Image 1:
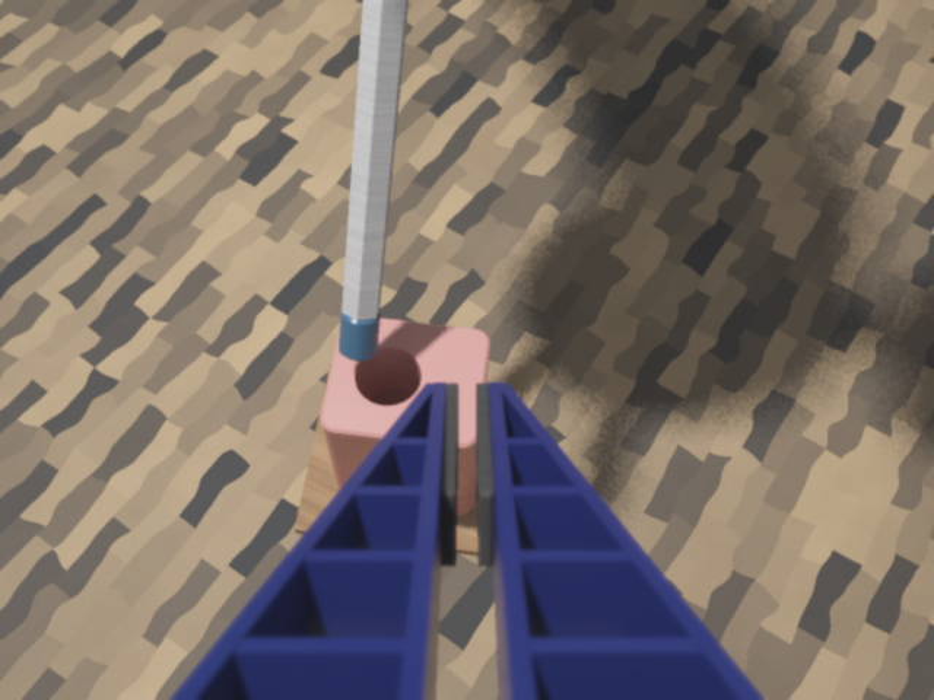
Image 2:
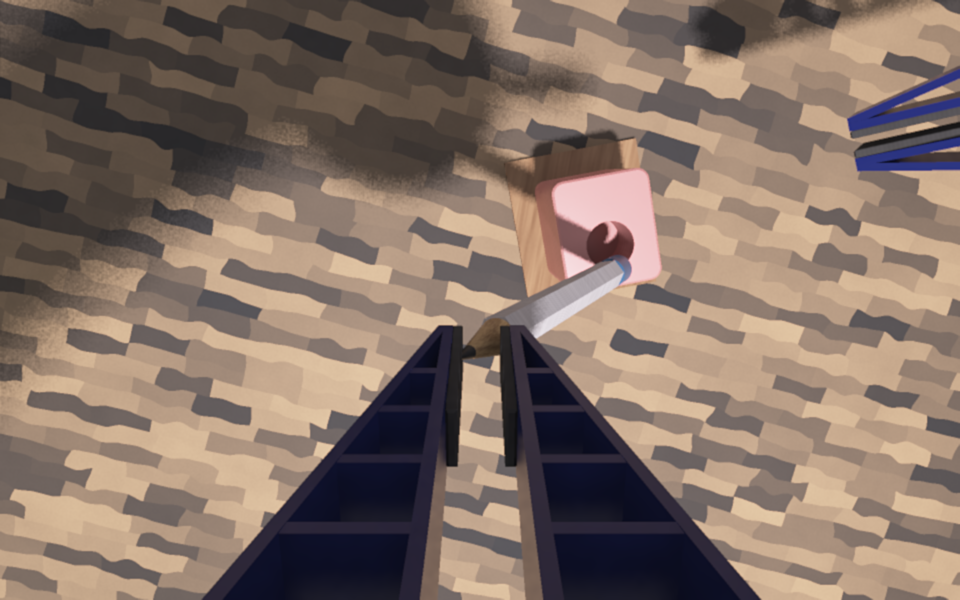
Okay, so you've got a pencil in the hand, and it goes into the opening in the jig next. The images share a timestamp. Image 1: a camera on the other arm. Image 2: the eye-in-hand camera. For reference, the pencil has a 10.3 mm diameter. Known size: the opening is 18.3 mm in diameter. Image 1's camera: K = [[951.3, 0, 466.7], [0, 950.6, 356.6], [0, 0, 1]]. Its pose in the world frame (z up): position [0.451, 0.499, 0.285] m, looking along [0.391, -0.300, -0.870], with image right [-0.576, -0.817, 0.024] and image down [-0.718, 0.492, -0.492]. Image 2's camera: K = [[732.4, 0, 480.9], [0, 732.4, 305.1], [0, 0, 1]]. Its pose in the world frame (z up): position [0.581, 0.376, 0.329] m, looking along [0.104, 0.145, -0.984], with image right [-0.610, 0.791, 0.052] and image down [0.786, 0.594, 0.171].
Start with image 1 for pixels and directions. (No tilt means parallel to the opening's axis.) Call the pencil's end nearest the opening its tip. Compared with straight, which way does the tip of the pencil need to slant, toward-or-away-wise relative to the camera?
Away from the camera
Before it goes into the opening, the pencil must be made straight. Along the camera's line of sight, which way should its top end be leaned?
Toward the camera
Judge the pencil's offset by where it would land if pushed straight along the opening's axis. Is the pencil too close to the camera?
No.
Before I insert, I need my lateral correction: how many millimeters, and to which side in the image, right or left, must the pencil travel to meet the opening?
7.3 mm, right
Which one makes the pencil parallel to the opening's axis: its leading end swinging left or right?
right
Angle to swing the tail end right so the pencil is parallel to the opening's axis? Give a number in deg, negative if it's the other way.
-10
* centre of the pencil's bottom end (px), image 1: [357, 352]
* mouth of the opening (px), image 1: [388, 376]
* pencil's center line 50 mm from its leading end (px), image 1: [371, 177]
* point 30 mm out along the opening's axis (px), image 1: [382, 318]
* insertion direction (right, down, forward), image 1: [-0.02, 0.49, 0.87]
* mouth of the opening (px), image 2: [610, 245]
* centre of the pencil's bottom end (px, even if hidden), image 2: [618, 268]
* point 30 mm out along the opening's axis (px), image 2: [630, 253]
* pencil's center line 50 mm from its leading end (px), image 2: [577, 291]
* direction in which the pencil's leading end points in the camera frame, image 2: [0.42, -0.18, 0.89]
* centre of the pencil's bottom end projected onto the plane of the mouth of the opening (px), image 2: [612, 265]
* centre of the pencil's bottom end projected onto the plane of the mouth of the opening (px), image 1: [360, 371]
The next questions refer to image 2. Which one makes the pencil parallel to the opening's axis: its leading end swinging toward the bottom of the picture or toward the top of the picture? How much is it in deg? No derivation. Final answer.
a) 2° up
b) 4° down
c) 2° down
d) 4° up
c
